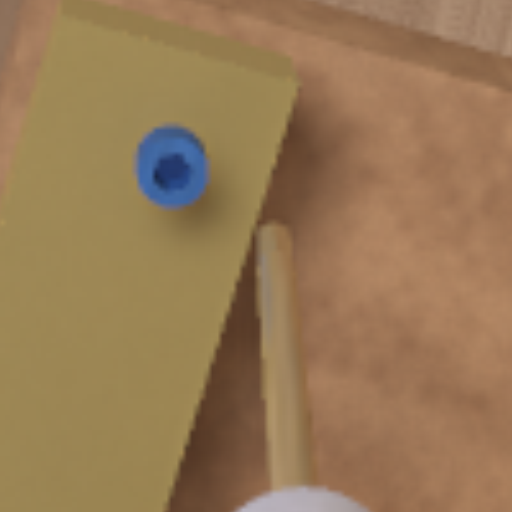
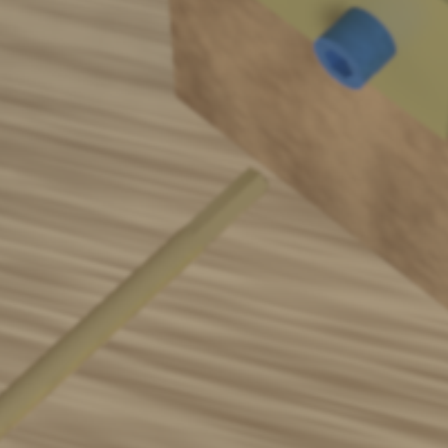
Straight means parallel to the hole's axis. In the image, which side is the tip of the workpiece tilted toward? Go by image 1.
Right
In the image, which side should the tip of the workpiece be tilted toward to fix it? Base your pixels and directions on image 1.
Left
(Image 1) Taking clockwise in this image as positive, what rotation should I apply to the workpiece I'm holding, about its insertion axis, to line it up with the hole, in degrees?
+17°
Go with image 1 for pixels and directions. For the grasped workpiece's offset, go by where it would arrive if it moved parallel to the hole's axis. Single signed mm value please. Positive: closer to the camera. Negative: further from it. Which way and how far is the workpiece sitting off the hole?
-4.8
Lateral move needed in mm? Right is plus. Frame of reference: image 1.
-7.8 mm
